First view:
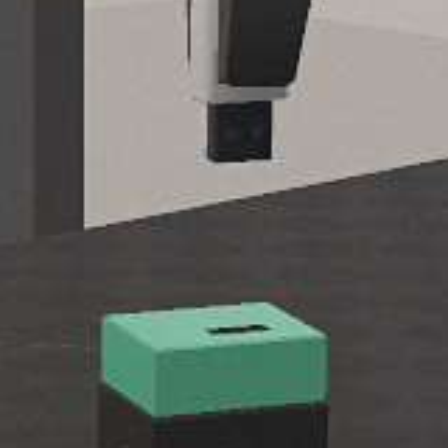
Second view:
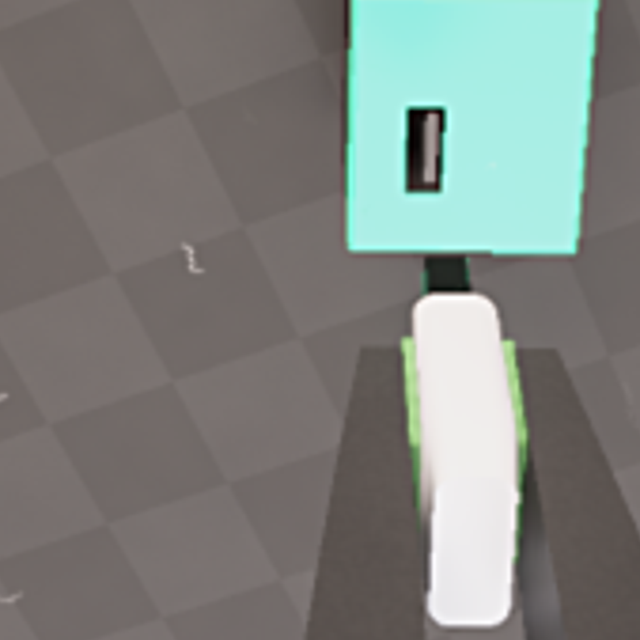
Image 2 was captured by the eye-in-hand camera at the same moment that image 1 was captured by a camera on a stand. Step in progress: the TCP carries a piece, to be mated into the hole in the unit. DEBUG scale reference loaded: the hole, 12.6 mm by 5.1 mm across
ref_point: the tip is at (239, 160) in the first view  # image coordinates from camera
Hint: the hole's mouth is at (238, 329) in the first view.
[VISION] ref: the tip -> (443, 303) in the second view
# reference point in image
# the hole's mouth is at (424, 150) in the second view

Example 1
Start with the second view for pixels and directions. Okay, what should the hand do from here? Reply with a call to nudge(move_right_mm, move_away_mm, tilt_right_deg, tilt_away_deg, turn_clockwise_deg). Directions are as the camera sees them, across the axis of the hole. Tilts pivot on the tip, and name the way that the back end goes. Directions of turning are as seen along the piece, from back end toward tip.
nudge(-0.1, 0.3, 0, 0, 0)
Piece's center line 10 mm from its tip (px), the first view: (239, 108)
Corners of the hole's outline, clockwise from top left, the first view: (203, 329), (262, 324), (273, 330), (213, 335)
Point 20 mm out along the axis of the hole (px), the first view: (239, 229)
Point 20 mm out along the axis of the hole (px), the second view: (434, 236)
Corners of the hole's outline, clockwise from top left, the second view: (405, 105), (447, 105), (443, 194), (402, 194)
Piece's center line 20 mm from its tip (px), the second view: (457, 424)
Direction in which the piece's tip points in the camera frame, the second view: [0.00, -0.39, 0.92]
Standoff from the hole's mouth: 33.6 mm
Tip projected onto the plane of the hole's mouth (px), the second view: (425, 148)
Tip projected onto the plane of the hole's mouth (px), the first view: (236, 329)
